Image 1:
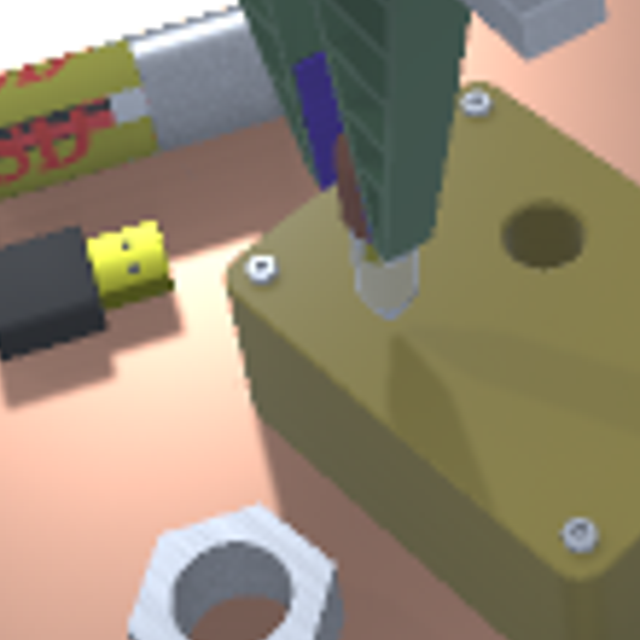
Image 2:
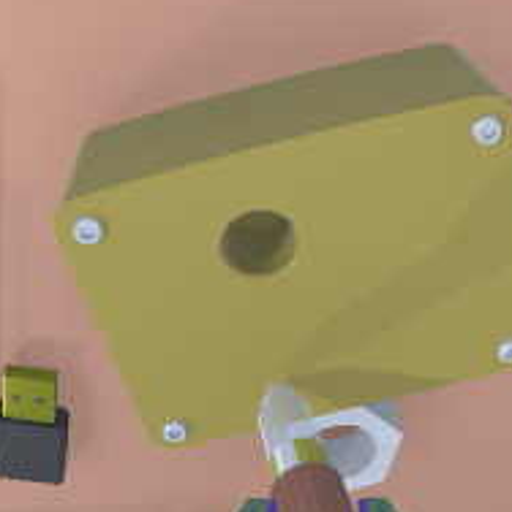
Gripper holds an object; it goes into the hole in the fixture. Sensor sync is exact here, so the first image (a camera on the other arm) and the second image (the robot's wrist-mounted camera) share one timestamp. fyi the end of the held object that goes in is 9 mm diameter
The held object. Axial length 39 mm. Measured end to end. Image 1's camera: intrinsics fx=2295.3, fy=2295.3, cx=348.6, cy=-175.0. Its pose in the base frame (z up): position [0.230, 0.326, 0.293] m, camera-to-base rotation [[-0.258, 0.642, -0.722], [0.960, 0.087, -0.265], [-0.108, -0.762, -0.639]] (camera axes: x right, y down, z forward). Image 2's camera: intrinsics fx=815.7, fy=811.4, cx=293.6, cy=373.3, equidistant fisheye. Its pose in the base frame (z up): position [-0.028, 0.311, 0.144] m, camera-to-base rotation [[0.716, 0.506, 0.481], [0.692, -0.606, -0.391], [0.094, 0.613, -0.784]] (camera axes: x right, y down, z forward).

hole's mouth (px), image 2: [261, 245]
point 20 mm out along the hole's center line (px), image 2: [270, 315]
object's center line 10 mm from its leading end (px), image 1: [387, 274]
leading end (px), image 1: [390, 313]

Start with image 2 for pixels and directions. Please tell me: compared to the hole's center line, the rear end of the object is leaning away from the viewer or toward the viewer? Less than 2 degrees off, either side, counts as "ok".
ok
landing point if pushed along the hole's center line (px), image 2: [274, 377]

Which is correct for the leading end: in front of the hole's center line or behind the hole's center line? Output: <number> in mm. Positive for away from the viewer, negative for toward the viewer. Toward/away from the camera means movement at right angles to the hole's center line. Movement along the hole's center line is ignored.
27

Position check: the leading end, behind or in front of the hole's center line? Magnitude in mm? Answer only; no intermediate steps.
27 mm behind
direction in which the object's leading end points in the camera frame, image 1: [0.05, 0.70, 0.71]
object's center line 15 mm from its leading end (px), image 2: [292, 442]
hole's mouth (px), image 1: [544, 233]
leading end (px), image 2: [275, 385]

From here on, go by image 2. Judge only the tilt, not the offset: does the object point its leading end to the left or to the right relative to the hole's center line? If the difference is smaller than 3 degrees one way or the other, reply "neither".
left

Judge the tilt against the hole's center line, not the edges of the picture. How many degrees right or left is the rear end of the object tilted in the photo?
6.3° right.
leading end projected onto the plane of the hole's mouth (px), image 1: [391, 324]
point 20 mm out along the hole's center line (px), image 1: [537, 141]
